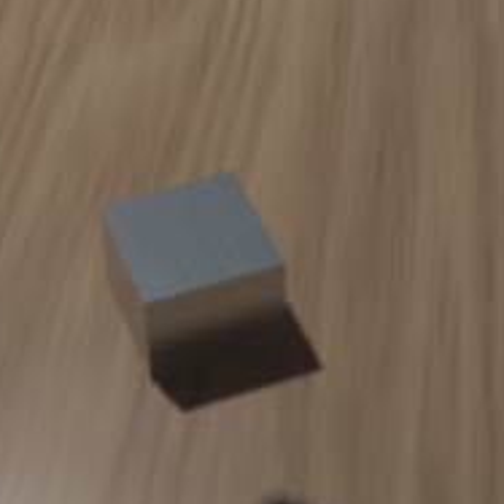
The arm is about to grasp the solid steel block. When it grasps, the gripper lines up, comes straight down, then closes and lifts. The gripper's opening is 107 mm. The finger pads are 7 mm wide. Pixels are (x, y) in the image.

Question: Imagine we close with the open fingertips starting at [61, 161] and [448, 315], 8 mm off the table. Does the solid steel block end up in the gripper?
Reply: No.
